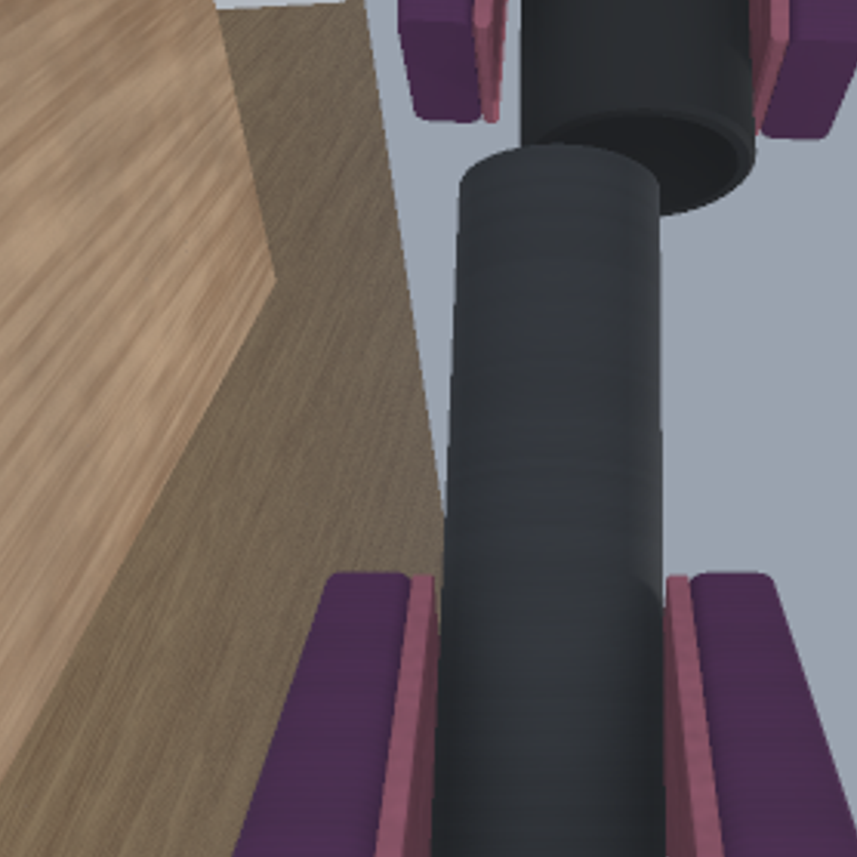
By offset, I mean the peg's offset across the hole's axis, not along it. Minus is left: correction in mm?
5 mm

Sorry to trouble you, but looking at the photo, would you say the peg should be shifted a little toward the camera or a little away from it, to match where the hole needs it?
away

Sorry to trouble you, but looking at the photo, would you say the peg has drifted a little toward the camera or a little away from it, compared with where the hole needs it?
toward

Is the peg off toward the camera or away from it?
toward
